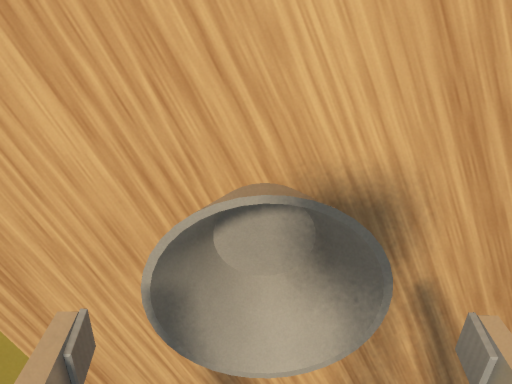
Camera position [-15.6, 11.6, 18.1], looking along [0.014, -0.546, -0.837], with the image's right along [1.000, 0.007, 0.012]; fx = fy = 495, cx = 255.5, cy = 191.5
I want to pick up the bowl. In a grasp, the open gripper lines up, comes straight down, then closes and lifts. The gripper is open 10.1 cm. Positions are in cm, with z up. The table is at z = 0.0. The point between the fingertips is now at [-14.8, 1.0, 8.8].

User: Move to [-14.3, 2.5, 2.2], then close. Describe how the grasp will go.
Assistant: It slips out as the fingers close.

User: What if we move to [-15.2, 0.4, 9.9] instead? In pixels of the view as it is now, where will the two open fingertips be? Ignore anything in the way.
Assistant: [68, 376] and [453, 379]

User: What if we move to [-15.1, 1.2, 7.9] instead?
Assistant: [87, 299] and [440, 302]

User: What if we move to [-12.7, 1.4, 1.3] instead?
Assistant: [193, 172] and [446, 176]
